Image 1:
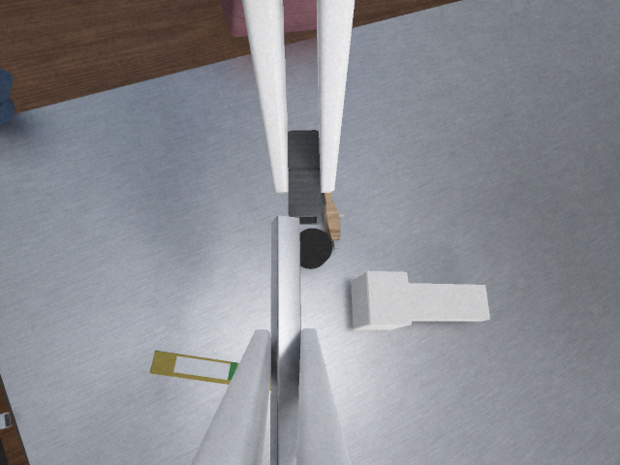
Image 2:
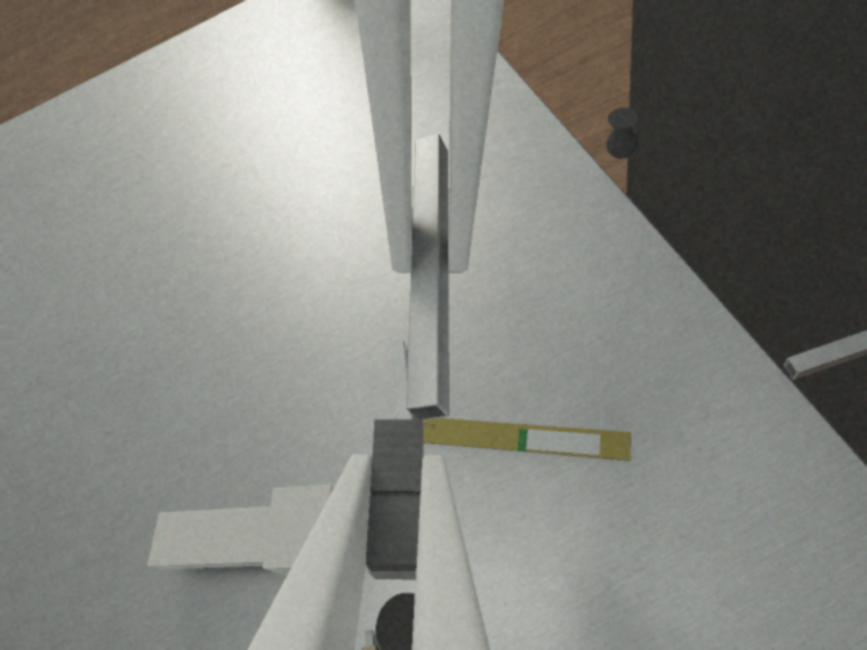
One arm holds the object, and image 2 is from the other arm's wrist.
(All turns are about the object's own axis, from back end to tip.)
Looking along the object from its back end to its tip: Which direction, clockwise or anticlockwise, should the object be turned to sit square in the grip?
anticlockwise
